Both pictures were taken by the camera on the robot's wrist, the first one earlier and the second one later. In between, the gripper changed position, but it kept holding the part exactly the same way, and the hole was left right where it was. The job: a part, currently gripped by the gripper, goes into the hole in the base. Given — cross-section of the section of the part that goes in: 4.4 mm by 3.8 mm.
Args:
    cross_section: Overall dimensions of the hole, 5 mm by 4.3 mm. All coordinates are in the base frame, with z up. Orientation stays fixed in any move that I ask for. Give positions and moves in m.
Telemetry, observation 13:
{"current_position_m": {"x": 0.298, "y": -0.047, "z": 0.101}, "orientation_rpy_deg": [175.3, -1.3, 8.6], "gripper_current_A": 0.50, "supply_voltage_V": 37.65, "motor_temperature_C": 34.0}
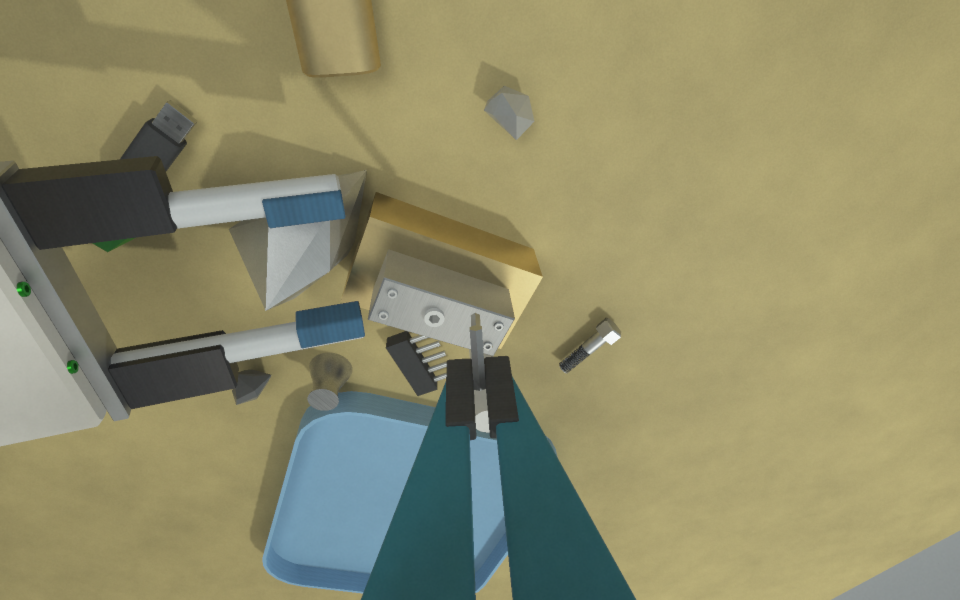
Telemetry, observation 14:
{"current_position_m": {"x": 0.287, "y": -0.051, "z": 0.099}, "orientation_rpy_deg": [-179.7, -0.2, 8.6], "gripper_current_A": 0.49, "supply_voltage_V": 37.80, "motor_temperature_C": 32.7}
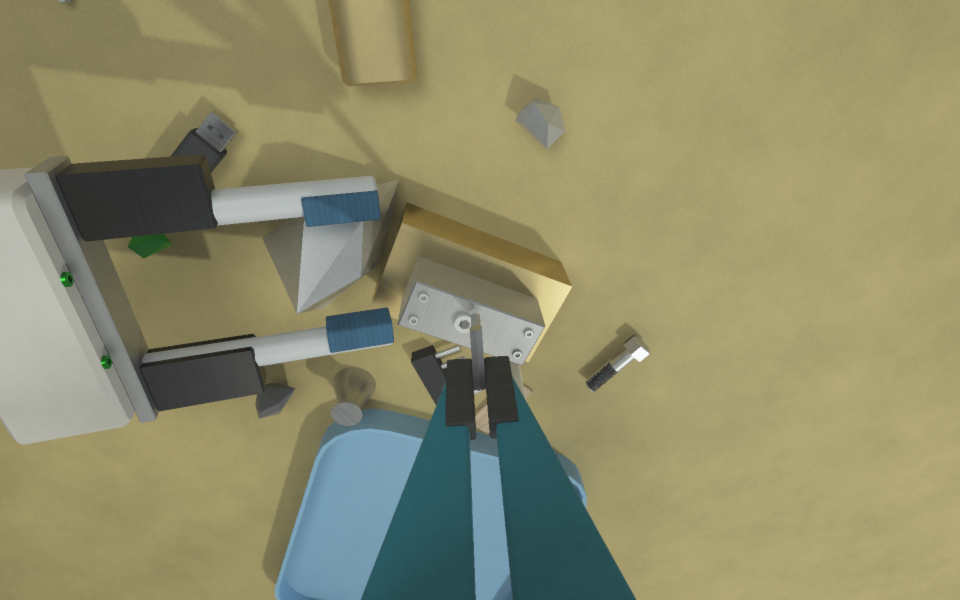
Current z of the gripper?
0.099

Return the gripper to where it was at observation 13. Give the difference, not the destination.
{"x": 0.011, "y": 0.004, "z": 0.002}

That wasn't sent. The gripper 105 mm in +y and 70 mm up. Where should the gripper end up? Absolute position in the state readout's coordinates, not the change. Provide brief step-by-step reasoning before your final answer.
Now at {"x": 0.287, "y": -0.051, "z": 0.099}
Move by {"x": 0.000, "y": 0.105, "z": 0.070}
x: 0.287 + 0.000 = 0.287
y: -0.051 + 0.105 = 0.054
z: 0.099 + 0.070 = 0.169
Final answer: {"x": 0.287, "y": 0.054, "z": 0.169}
